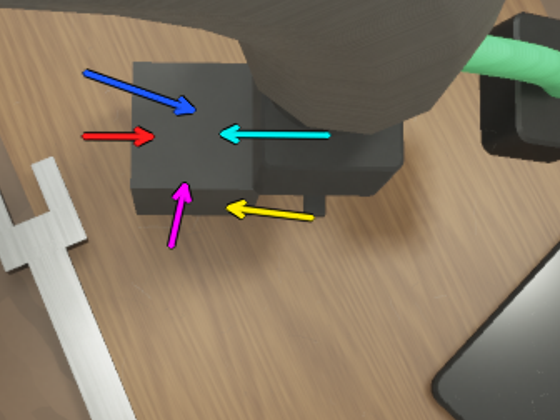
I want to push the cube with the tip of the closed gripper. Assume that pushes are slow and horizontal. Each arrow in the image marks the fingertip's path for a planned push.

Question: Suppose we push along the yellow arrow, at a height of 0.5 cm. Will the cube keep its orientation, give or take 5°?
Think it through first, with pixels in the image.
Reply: The push goes from (311, 217) to (229, 207).
In the image, it goes mostly left.
The center of mass is at (195, 143). Projected to the push's height, it's at (194, 157).
The push's line passes below the center of mass.
Pushing left, below the center of mass, turns it clockwise.
Answer: No.
